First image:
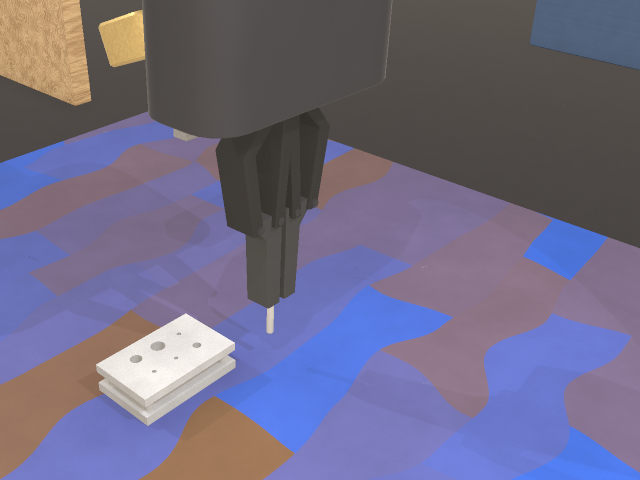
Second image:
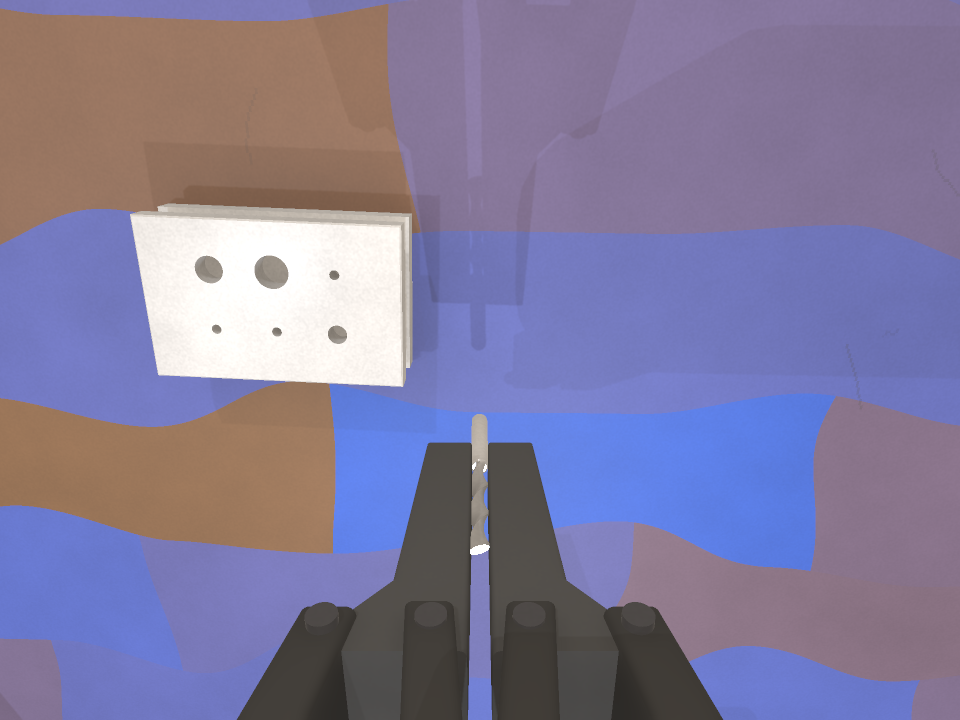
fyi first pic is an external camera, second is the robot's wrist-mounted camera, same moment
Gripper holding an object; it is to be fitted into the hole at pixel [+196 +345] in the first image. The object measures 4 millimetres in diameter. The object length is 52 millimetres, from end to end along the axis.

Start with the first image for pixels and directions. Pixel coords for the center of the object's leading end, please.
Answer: (269, 332)
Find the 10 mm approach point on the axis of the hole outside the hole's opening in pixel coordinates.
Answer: (196, 330)
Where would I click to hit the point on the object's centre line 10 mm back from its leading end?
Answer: (270, 317)
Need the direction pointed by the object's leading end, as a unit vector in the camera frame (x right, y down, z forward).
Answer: [-0.05, 0.87, 0.48]
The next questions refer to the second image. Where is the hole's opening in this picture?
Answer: (337, 334)
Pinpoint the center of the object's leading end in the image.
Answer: (479, 420)
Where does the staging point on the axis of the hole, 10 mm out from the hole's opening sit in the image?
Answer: (326, 349)
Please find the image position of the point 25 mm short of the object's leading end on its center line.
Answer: (479, 471)
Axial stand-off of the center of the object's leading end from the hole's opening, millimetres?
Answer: 0 mm
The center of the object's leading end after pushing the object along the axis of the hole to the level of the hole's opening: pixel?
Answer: (479, 419)
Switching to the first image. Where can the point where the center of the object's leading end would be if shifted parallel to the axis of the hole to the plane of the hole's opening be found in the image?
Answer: (269, 332)
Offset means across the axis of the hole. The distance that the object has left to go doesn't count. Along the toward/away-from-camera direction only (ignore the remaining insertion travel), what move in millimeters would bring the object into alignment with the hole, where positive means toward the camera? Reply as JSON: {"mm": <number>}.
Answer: {"mm": 9}
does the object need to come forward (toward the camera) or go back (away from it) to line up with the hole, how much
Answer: forward, 9 mm
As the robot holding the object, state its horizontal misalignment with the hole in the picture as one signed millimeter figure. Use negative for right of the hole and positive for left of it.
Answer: -42 mm
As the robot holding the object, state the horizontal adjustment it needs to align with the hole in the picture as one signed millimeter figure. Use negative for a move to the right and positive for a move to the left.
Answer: +42 mm
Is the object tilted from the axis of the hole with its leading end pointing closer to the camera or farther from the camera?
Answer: Closer
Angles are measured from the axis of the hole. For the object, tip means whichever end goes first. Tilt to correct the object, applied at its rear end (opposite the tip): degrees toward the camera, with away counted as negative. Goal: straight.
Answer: 2°
